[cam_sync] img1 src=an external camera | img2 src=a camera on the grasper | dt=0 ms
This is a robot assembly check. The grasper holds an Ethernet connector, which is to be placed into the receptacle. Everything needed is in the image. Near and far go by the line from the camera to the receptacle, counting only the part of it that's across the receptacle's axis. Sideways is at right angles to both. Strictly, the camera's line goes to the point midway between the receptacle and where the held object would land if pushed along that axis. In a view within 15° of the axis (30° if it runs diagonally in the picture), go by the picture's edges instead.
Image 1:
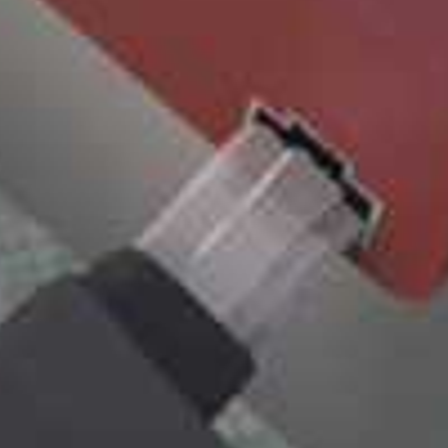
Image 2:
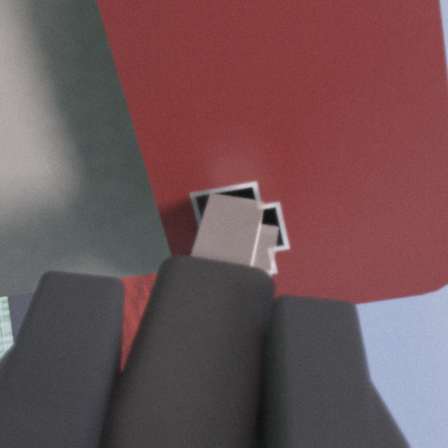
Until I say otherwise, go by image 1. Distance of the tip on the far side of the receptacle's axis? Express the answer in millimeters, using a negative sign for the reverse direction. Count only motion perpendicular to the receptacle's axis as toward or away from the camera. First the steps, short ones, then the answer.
Image 1: tip at x=301, y=177, receptacle at x=310, y=172
Image 2: tip at x=232, y=235, receptacle at x=234, y=233
Let g be the gap along the axis, d the offset away from image 1's camera, and s the offset downward in image 1
s ≈ -0.2 mm
In image 1 it looks 0.8 mm out along the axis: 0.92 g + 0.39 d = 0.8
In image 2 it looks -0.2 mm across the axis (right is positive): -1.0 d + 0.09 s = -0.2
Solving: g = 0.8 mm, d = 0.2 mm
Answer: 0.2
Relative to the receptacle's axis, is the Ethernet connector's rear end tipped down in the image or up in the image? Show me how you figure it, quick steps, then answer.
Tip at x=301, y=177
10 mm back along its center line: x=220, y=266
If it were straight, that would be at x=218, y=258
The difference has a component of 7.1 px down in the image
At about 12.76 px/mm, that's 7.1 / 12.76 = 0.6 mm
Its rear end leans asin(0.6 / 10) = 3° that way, so its tip points up in the image
Answer: Down
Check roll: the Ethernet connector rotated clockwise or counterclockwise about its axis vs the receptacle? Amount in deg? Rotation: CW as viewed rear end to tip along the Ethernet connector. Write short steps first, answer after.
Across its tip, its midline runs from x=248, y=126 to x=353, y=227
Matched to the receptacle, that would run from x=244, y=132 to x=358, y=222
So it's rolled about 18° clockwise
Answer: Clockwise, 18°
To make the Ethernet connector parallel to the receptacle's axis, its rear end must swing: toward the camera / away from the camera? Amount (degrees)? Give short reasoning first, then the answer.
If it were straight, the Ethernet connector would be seen about 67° from end-on
It's seen about 72° from end-on
Its rear end leans 72 - 67 = 5° away from the camera, so its tip points toward the camera
Answer: Toward, 5°
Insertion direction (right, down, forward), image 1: [0.70, -0.63, 0.33]
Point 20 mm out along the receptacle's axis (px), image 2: x=226, y=329
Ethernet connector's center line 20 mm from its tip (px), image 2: x=206, y=339
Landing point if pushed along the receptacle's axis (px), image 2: x=233, y=232
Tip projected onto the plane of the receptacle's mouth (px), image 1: x=307, y=170
